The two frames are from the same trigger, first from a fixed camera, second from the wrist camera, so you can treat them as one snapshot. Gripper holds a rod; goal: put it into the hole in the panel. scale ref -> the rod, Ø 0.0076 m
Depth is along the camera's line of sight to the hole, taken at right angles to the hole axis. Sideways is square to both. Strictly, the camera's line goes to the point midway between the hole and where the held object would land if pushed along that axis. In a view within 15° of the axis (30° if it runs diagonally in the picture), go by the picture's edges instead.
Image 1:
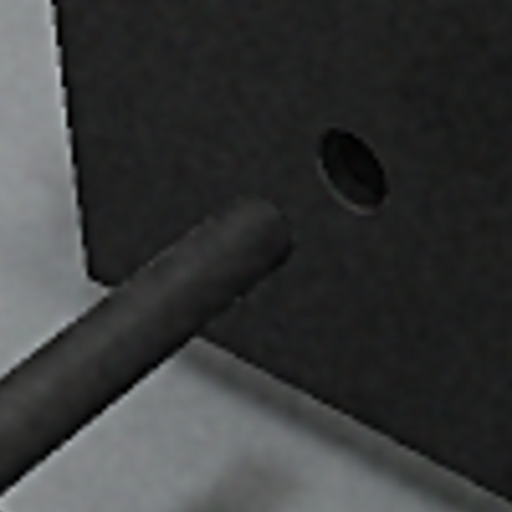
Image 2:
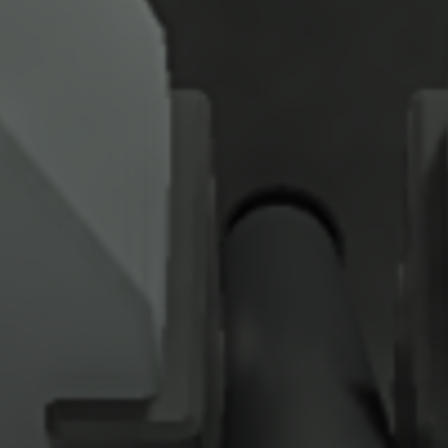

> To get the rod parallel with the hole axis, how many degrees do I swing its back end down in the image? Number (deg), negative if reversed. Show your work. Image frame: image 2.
Tip at (278, 266)
30 mm back along its center line: (293, 360)
If it were straight, that would be at (271, 361)
The difference has a component of 0.4 px up in the image
At about 19.51 px/mm, that's 0.4 / 19.51 = 0.0 mm
Its back end leans asin(0.0 / 30) = 0° that way
So: 0
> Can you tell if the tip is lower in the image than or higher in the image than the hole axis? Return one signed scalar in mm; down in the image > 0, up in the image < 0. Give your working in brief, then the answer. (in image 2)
Tip at (278, 266), hole at (280, 253)
Gap along the axis ≈ 12.1 mm
Pushed straight in, it lands at (280, 238)
Its miss has a component of 15.4 px up in the image
Scale that way ≈ 14.9 px/mm
Offset = 15.4 / 14.9 = 1.0 mm
So: -1.0
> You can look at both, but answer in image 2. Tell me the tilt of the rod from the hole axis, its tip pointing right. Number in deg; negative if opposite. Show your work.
Tip at (278, 266)
30 mm back along its center line: (293, 360)
If it were straight, that would be at (271, 361)
The difference has a component of 22.2 px right
At about 19.17 px/mm, that's 22.2 / 19.17 = 1.2 mm
Its back end leans asin(1.2 / 30) = 2° that way, so its tip points left
So: -2
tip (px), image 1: (263, 226)
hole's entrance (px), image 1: (350, 172)
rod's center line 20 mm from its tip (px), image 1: (115, 345)
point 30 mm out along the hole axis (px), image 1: (126, 338)
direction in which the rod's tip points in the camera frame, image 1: [0.62, -0.40, 0.68]
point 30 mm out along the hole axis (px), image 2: (274, 336)
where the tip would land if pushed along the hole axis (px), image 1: (349, 163)
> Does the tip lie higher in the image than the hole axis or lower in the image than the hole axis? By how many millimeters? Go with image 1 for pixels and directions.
0.7 mm higher
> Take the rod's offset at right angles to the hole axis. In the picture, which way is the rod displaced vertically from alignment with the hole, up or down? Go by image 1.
Up
